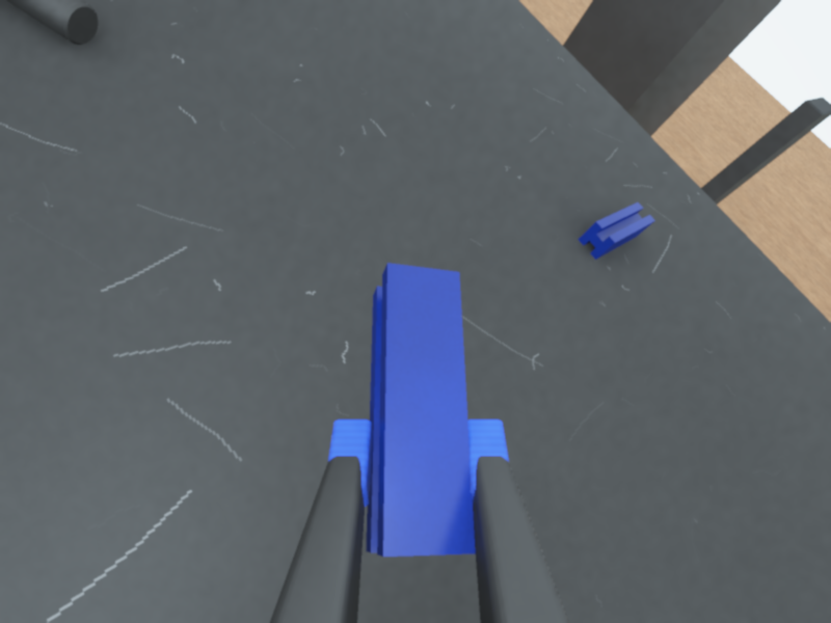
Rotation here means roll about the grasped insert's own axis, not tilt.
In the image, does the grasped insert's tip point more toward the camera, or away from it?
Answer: Away
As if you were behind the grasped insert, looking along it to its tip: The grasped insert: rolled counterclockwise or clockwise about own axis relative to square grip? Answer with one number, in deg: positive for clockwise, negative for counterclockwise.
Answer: 16
